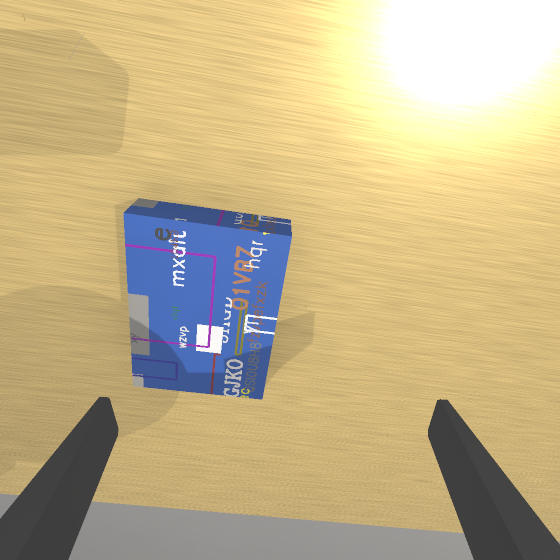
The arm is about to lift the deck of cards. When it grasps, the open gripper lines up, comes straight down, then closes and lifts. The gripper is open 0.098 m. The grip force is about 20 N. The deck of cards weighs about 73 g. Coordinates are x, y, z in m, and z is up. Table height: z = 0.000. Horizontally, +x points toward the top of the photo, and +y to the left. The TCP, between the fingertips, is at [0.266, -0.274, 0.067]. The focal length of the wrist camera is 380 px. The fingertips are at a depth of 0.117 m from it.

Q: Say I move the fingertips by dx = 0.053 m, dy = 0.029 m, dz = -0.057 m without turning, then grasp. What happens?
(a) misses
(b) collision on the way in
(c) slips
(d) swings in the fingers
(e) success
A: c

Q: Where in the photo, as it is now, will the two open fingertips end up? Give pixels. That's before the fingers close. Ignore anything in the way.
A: [61, 190] and [328, 194]
